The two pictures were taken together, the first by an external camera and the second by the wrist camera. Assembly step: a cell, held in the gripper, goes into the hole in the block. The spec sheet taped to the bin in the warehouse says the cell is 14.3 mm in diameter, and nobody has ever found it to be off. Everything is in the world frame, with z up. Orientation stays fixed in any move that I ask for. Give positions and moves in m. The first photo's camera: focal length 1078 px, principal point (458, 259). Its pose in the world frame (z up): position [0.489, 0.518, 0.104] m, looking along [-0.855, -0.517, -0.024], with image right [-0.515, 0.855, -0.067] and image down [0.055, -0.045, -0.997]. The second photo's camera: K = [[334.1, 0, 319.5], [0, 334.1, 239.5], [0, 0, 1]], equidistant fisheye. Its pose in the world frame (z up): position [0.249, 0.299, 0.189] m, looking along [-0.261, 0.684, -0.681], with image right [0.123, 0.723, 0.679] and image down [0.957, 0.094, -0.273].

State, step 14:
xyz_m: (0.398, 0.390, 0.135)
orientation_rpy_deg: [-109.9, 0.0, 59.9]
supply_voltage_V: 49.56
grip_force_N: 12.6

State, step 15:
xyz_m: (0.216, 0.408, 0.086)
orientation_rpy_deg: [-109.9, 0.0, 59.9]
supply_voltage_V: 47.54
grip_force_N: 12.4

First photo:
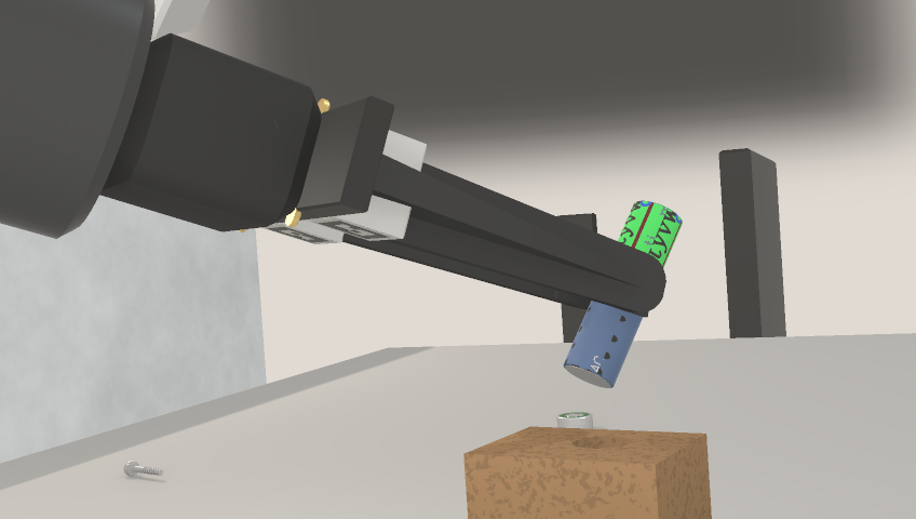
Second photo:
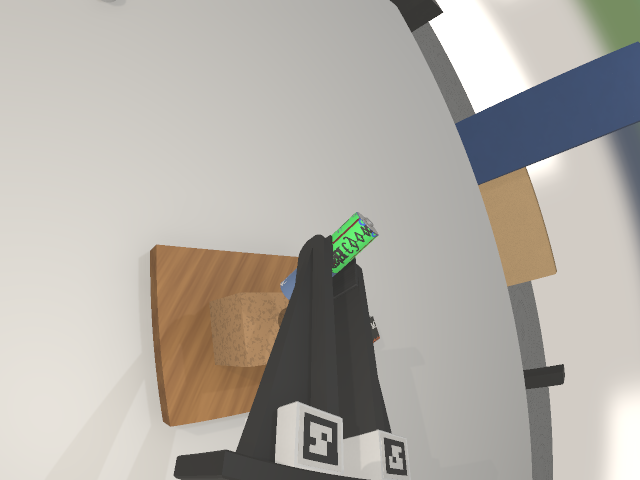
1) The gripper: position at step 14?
(0.398, 0.390, 0.135)
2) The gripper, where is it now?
(0.216, 0.408, 0.086)
